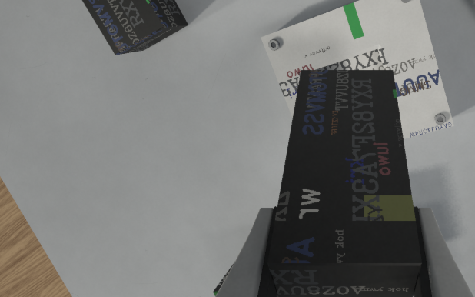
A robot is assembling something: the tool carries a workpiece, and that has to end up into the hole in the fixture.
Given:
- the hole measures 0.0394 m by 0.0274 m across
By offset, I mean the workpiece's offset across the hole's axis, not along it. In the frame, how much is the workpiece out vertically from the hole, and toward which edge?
7 mm, toward the top edge

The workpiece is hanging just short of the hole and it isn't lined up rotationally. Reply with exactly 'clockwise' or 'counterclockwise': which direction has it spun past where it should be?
clockwise

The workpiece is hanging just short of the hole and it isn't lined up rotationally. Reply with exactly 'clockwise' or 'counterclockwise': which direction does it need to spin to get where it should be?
counterclockwise

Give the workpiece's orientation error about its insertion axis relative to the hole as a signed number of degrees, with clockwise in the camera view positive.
21°

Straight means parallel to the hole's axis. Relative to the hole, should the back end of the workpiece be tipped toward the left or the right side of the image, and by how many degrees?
Toward the left side, 9 degrees

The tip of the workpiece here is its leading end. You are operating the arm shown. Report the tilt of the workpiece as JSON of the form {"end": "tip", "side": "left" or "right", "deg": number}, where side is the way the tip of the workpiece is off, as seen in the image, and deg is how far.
{"end": "tip", "side": "left", "deg": 9}

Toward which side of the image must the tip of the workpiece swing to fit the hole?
Right

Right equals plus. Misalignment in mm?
7 mm

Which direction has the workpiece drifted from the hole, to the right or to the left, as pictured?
It has drifted to the right.

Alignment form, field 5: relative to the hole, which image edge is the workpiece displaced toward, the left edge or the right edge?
Right edge

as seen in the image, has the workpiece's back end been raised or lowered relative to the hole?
it's been lowered.
